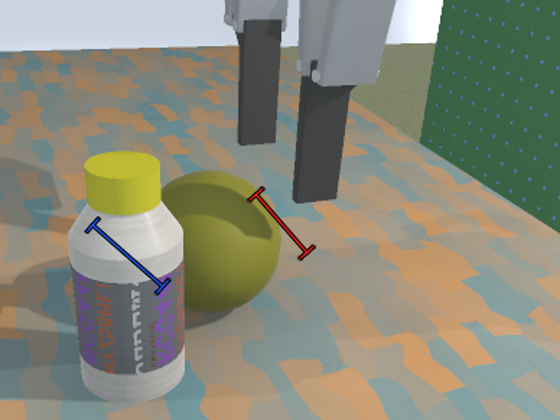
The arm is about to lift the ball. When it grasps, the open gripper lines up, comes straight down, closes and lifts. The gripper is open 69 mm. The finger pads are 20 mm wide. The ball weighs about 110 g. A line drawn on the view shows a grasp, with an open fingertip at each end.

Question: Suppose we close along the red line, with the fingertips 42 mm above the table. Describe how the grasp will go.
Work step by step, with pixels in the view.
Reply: Open fingertips: (256, 194) and (306, 252)
Way in: clear.
The fingers overlap it by 16 mm from their tips.
They meet a corner or a slope.
That's too steep for friction to hold.
Answer: It slips out as the fingers close.
